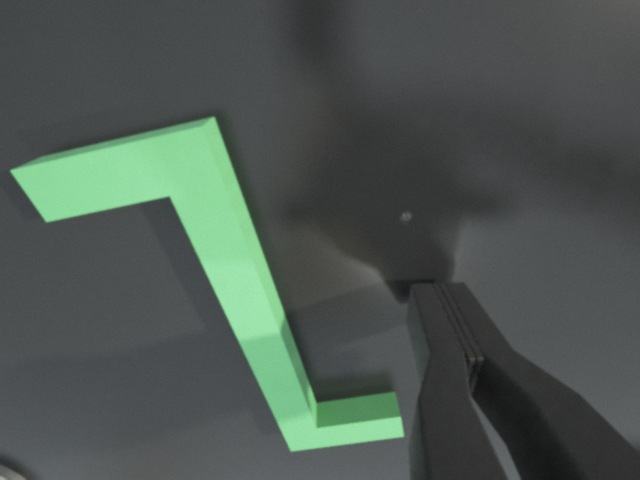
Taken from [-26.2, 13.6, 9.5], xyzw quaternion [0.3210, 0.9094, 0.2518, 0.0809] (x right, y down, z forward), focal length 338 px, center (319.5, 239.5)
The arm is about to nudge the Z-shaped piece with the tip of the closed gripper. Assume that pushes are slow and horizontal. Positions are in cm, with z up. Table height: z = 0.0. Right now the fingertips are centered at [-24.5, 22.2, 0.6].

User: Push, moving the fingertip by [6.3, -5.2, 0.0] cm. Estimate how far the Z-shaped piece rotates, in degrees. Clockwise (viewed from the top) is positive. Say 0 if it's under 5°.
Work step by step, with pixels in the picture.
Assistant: The push goes from [434, 303] to [194, 302].
In the picture, it goes mostly left.
The center of mass is at [262, 327].
The push's line passes above the center of mass.
Pushing left, above the center of mass, turns it counterclockwise.
Answer: -12
